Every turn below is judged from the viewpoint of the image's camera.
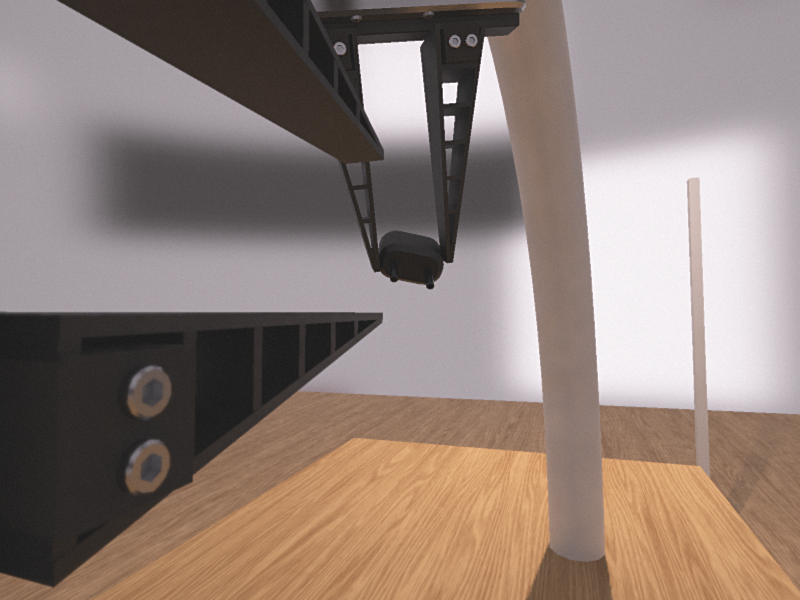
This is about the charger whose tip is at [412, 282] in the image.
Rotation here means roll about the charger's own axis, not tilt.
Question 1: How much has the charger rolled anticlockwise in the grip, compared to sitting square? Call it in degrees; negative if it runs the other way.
-16
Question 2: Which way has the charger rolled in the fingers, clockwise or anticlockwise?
Clockwise
